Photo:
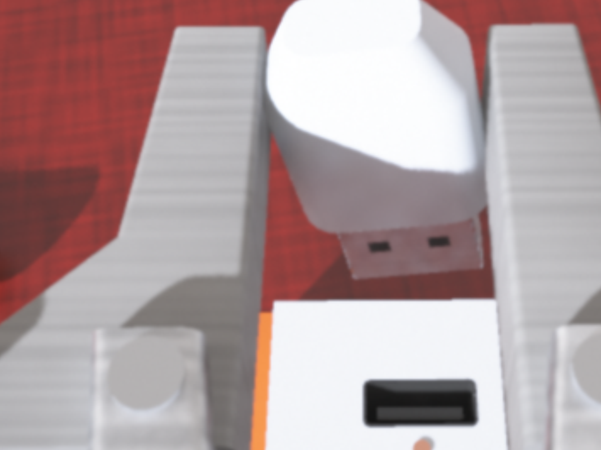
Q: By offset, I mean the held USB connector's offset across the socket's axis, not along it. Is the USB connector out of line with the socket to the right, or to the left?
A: left
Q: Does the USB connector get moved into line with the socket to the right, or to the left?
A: right
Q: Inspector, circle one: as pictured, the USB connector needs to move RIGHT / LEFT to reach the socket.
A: Right
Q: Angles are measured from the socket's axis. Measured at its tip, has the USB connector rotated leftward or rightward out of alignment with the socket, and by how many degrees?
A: Rightward, 9°
